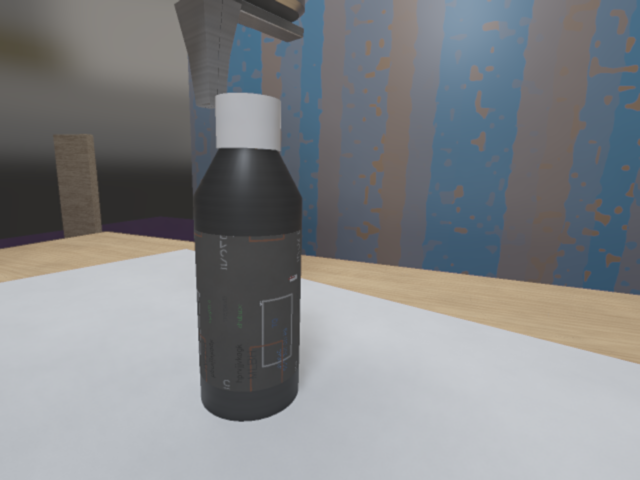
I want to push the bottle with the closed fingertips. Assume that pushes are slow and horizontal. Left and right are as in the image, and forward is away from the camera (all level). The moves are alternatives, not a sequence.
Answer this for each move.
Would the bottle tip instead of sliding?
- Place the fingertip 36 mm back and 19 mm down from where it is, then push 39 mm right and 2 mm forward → Yes
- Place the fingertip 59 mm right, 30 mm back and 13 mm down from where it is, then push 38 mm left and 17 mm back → Yes
